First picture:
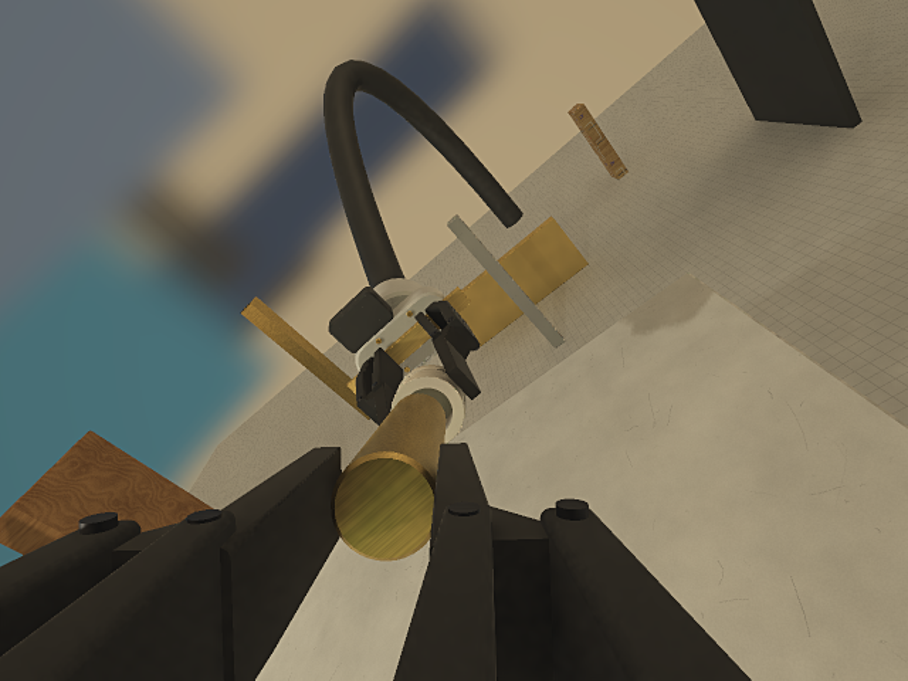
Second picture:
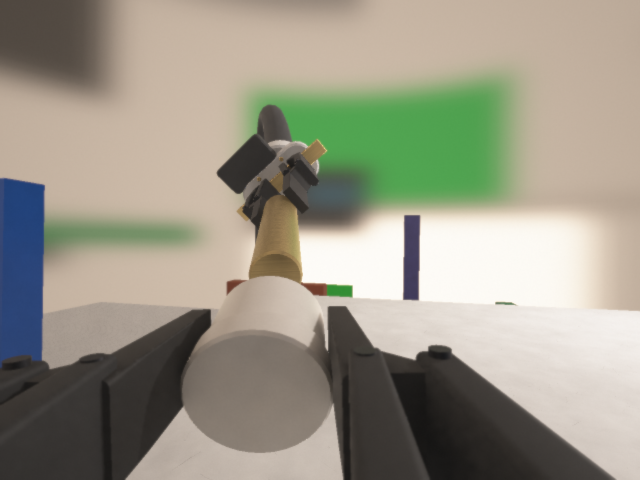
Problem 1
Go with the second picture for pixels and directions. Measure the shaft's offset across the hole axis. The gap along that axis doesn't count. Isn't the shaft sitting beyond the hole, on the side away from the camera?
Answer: No
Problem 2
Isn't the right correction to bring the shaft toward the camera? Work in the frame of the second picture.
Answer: No
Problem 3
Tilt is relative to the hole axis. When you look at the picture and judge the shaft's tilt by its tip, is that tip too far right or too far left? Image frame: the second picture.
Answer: The tip is too far right.
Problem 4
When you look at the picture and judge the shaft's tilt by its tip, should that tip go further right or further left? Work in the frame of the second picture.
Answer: The tip should go further left.
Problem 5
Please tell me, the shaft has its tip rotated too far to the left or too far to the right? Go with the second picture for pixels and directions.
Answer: Too far to the right.
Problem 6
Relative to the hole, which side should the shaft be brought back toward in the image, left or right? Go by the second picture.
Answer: Right
